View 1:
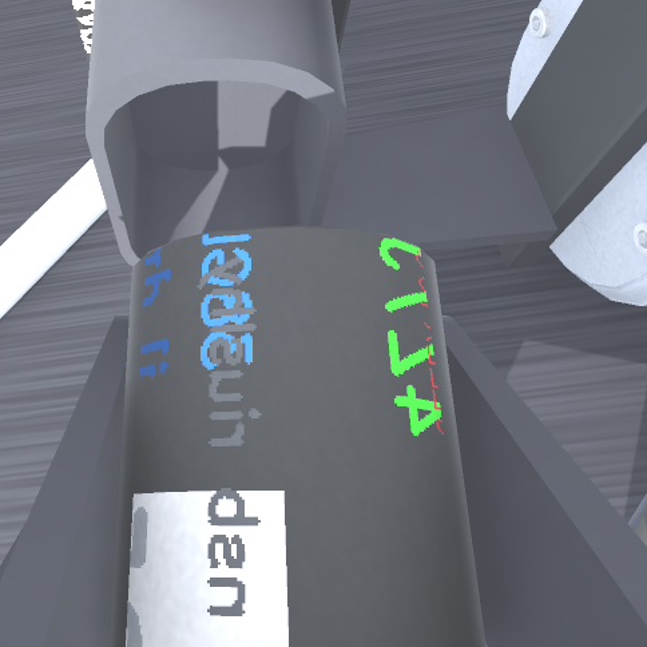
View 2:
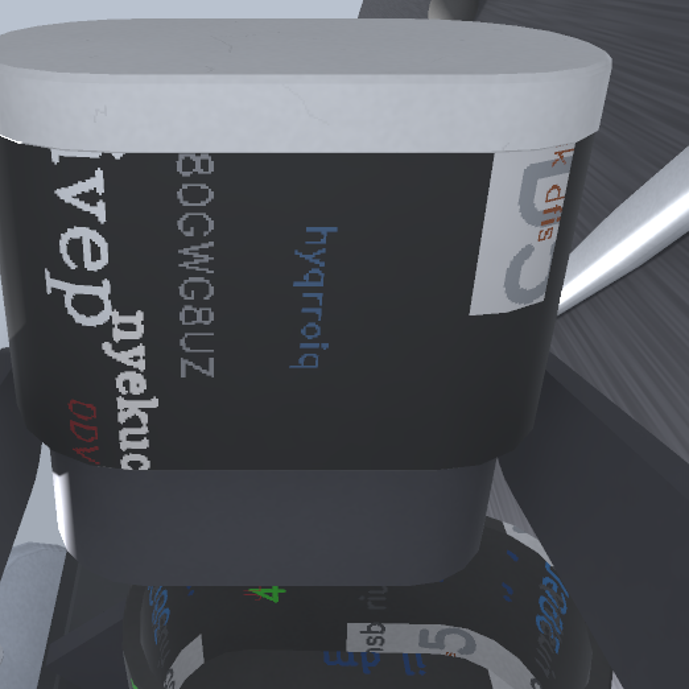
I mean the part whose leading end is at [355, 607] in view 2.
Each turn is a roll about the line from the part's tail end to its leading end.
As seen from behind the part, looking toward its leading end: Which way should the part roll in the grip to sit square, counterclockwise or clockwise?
clockwise
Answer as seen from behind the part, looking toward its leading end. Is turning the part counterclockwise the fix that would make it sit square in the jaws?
no
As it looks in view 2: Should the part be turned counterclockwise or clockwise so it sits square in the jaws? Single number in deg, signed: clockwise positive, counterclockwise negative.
-4
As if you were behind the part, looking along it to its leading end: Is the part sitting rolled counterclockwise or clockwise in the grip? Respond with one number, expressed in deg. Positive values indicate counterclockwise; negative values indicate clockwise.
+4
